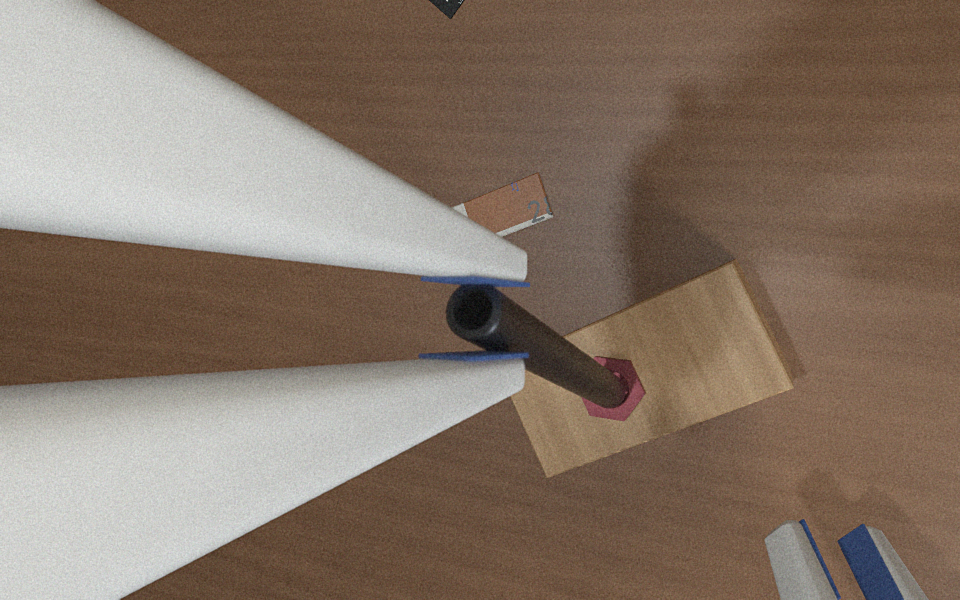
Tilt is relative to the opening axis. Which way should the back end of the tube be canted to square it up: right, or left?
It should be canted right.
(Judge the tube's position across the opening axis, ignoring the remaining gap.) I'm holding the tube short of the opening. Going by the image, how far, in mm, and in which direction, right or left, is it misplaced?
0.6 mm, right
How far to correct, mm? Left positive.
0.6 mm
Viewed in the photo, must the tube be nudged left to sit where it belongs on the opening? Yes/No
Yes
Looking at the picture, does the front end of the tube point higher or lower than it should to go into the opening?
lower
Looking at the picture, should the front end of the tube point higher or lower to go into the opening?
higher
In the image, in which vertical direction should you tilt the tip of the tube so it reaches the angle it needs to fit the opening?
Up
